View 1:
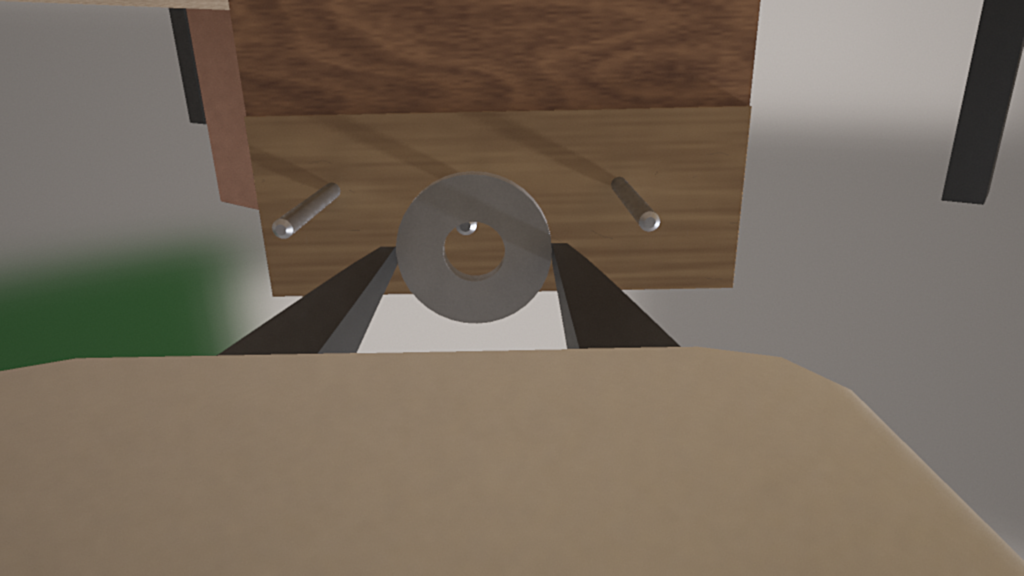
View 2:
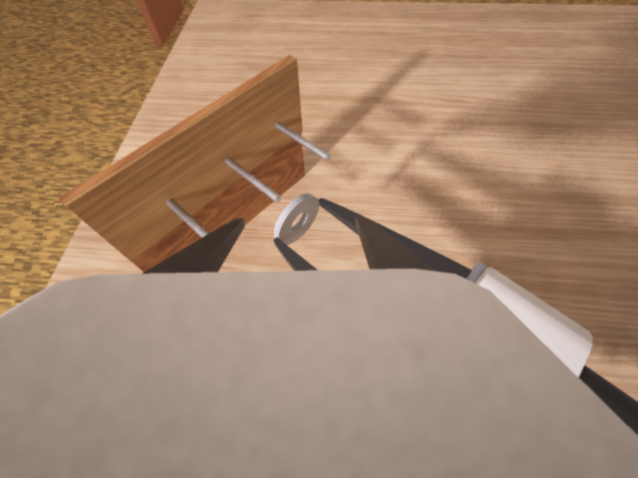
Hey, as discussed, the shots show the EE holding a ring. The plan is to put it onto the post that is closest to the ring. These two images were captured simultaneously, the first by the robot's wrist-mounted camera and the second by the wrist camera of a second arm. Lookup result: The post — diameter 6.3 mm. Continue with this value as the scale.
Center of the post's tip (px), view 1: [465, 226]
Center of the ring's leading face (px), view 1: [474, 246]
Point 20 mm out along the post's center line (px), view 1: [460, 244]
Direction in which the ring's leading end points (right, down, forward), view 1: [0.00, -0.34, 0.94]
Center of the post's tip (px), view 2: [279, 200]
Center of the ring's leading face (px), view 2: [294, 217]
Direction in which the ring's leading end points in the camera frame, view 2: [-0.74, -0.58, 0.35]
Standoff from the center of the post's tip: 20.5 mm
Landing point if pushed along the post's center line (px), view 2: [275, 202]
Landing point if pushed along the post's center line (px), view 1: [478, 227]
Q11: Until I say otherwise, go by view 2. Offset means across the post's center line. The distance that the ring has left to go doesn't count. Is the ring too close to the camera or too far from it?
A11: Too close
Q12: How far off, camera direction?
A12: 2.1 mm too close to the camera.
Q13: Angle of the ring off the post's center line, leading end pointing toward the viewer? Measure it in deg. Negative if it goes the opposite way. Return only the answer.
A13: 0
